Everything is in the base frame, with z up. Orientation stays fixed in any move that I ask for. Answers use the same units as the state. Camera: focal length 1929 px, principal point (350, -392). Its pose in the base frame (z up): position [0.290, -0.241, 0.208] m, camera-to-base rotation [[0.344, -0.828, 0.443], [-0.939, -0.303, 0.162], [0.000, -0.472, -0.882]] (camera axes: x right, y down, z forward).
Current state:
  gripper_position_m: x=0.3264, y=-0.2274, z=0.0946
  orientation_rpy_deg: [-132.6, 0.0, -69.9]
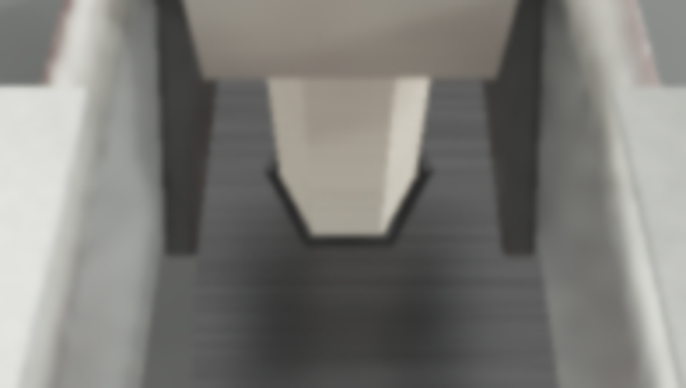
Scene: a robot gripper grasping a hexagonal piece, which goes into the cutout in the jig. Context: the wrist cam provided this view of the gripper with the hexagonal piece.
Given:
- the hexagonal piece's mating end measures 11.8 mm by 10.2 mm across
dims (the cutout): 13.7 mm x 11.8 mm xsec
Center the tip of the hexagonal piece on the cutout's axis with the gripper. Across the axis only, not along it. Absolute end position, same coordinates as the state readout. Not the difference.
x=0.3271, y=-0.2273, z=0.0946
